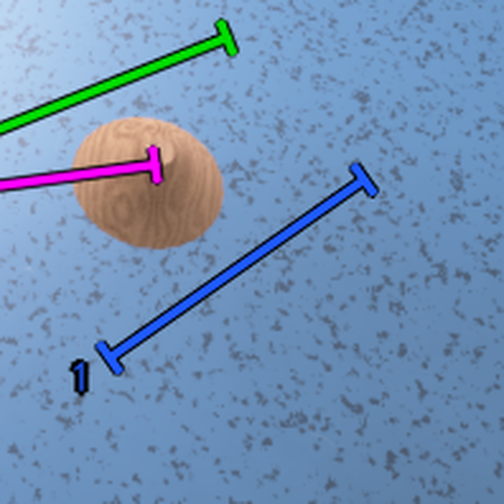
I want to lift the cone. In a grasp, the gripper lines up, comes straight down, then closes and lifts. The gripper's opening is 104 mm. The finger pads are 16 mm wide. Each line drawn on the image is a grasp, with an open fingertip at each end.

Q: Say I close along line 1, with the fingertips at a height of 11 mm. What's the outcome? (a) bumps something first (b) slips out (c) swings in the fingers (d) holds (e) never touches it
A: e
